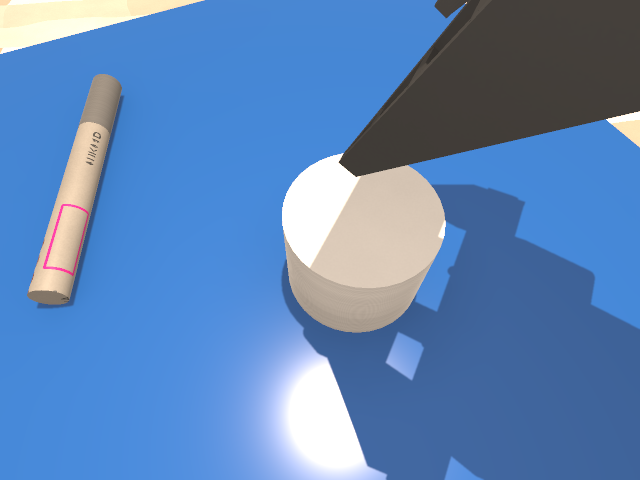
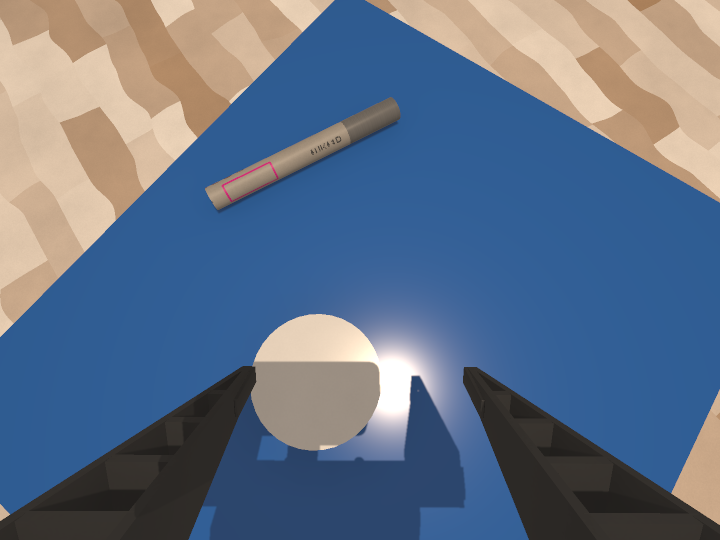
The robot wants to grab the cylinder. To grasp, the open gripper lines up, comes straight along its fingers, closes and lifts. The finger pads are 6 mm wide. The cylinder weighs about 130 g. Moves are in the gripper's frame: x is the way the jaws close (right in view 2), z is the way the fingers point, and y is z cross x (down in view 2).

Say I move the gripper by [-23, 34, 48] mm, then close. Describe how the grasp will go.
It's held firmly, and lifts cleanly.
